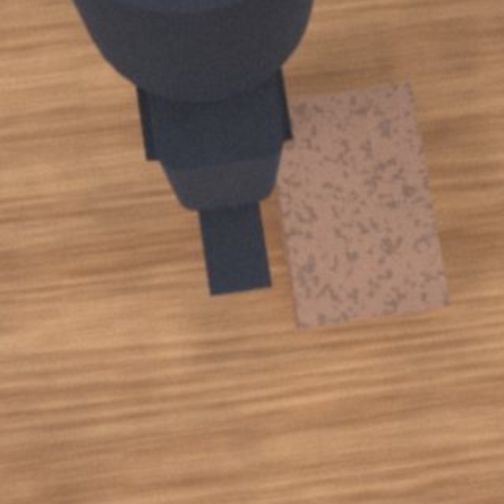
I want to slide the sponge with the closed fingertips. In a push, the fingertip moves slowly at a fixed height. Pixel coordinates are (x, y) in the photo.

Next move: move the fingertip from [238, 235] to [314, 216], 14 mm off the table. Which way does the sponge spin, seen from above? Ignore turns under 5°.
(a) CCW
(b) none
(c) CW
b

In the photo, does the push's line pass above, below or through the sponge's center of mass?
Through it

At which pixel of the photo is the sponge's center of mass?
[351, 208]
